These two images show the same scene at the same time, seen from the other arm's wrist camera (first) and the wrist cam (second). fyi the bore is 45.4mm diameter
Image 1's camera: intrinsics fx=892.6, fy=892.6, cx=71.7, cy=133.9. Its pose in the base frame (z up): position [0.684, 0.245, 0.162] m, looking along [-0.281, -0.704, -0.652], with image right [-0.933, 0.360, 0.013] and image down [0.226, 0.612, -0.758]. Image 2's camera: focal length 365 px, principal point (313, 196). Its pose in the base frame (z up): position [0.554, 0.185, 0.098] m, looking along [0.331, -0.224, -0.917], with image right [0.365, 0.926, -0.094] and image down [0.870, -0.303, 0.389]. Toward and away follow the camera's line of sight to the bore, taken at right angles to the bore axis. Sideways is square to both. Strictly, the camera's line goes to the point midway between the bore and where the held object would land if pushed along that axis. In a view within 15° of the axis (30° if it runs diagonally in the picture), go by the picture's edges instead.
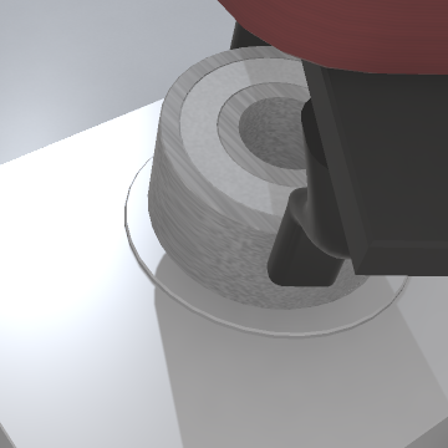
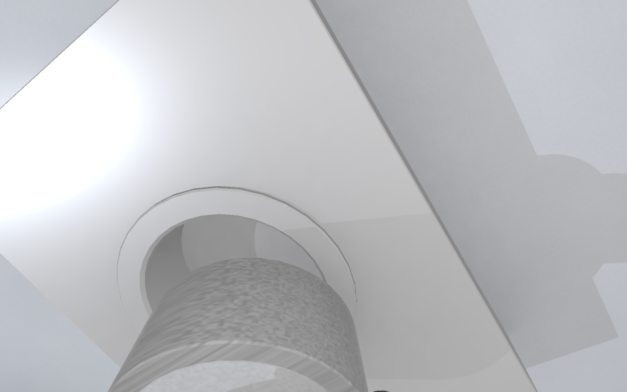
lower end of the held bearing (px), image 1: (263, 207)
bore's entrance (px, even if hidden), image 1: (266, 217)
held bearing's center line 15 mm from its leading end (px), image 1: (279, 157)
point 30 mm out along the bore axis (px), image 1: (291, 105)
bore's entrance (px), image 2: (234, 301)
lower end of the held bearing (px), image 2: (253, 347)
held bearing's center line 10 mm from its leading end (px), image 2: (247, 386)
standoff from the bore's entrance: 10.3 mm
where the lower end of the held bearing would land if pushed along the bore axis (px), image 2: (264, 314)
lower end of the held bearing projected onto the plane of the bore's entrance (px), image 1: (255, 243)

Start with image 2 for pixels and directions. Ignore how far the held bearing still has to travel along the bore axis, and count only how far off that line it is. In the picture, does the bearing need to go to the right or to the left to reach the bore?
It needs to go to the left.

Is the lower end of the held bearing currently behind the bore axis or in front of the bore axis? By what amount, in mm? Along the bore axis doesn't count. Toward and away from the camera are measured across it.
0.6 mm behind

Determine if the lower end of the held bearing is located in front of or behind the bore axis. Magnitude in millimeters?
0.6 mm behind

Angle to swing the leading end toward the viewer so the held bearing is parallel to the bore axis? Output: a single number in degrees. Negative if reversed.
4

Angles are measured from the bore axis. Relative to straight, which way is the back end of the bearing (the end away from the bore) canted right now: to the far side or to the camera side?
Camera side
